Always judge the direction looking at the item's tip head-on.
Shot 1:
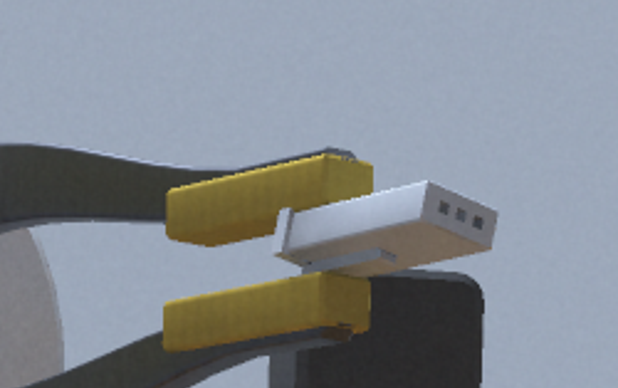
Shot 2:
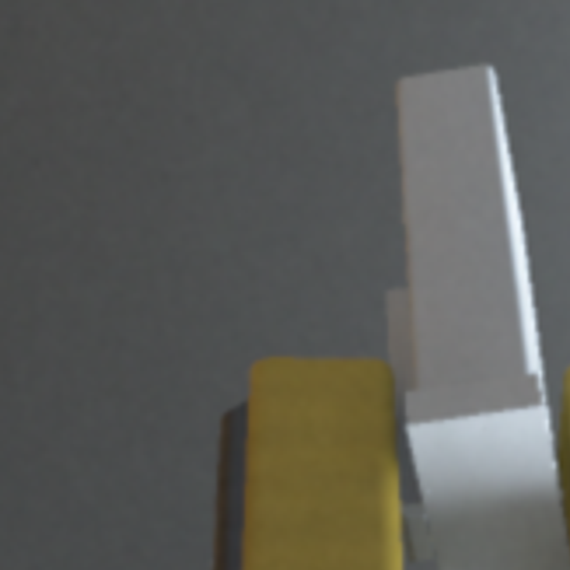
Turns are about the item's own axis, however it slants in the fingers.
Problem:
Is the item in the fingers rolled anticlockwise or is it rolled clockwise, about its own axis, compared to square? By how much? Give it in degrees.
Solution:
clockwise, 12 degrees
